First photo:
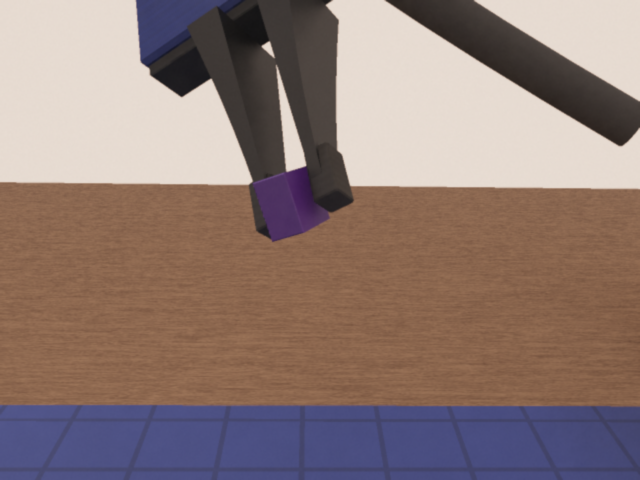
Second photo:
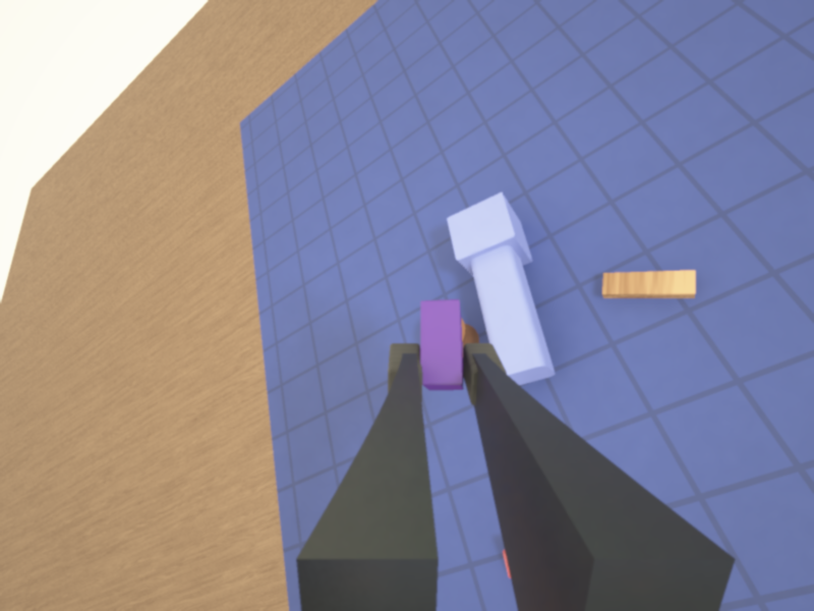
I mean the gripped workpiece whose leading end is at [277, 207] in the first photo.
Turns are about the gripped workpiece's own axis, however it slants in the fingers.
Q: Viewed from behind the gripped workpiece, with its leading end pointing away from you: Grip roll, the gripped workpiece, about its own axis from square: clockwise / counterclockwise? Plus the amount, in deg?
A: 9° counterclockwise

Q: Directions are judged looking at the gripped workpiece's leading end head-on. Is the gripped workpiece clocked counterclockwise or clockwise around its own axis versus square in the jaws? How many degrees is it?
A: 9° clockwise

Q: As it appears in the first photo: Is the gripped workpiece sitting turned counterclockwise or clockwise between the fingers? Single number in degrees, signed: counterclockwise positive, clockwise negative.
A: -9

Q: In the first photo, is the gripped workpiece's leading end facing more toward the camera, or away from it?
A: toward
